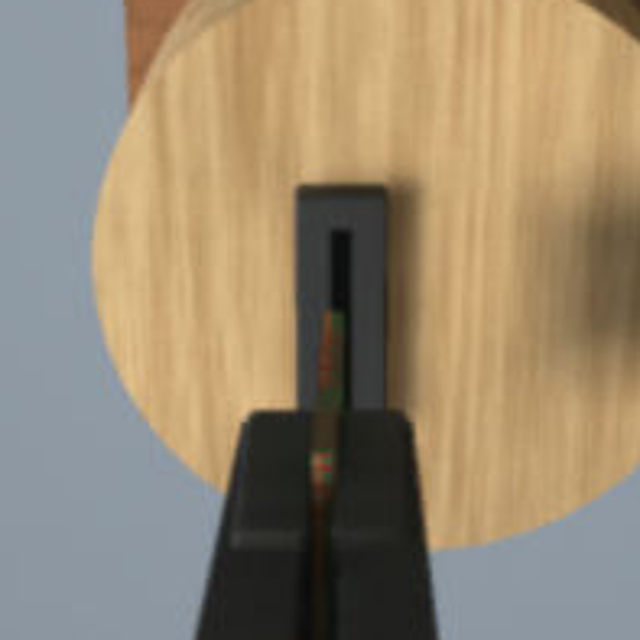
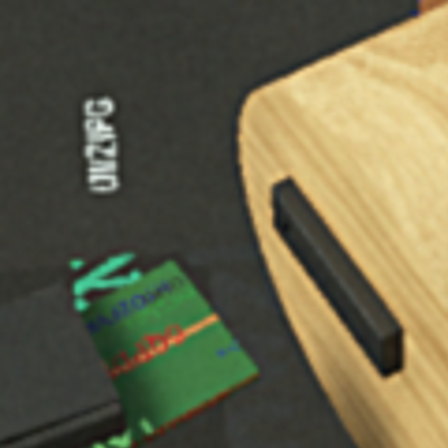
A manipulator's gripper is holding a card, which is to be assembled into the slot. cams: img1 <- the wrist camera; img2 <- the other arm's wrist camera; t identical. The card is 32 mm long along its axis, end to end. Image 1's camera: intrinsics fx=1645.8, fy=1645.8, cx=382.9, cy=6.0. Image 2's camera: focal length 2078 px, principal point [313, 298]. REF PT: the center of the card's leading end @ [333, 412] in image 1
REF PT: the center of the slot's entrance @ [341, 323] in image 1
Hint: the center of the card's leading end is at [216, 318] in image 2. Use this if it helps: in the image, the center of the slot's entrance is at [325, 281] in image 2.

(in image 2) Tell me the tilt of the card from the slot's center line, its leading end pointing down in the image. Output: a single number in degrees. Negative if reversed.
-2.9
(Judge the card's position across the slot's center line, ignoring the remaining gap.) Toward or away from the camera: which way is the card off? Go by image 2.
Away from the camera
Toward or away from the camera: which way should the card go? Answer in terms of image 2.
Toward the camera
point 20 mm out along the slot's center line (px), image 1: [336, 408]
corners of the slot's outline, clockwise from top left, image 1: [329, 228], [352, 229], [352, 415], [329, 415]
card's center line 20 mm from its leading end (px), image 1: [328, 505]
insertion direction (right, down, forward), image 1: [0.00, -0.27, 0.96]
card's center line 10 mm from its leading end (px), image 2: [157, 350]
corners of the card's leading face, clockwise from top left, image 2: [173, 259], [260, 370], [261, 378], [174, 268]
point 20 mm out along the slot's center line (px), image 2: [204, 340]
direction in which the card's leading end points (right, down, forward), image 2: [0.84, -0.47, 0.29]
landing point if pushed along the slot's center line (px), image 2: [316, 269]
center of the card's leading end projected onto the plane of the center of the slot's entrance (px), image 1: [337, 341]
